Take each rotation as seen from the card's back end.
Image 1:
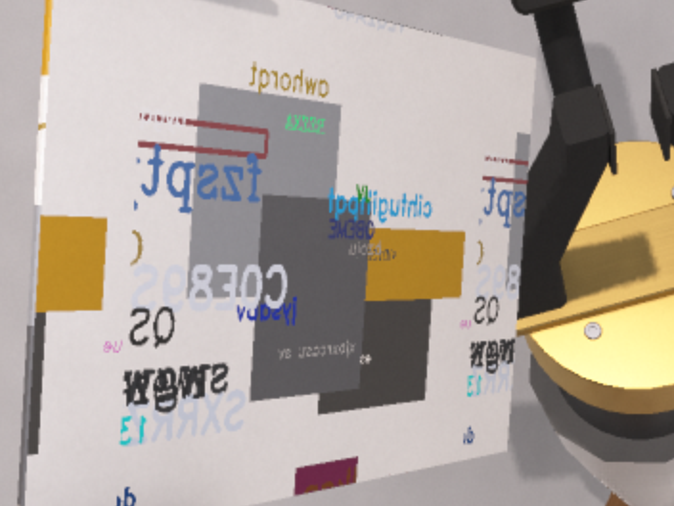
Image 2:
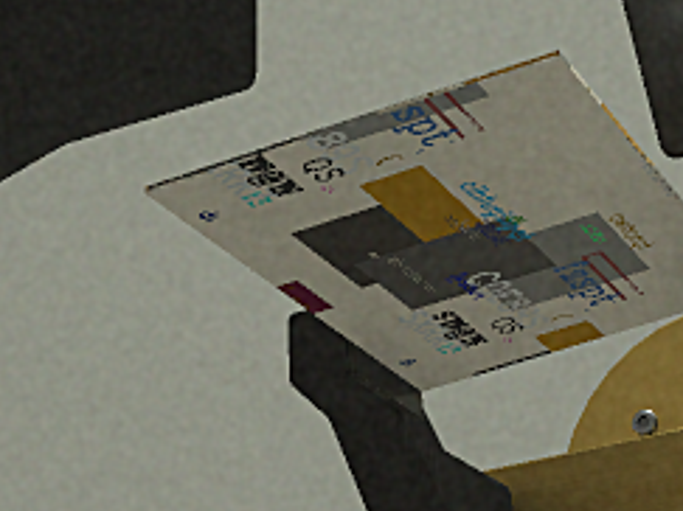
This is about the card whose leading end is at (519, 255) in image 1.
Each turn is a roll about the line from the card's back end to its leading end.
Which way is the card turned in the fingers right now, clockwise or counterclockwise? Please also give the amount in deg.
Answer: Clockwise, 4.0°
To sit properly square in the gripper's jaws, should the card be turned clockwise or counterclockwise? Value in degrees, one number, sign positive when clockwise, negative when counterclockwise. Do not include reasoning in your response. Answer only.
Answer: -4.0
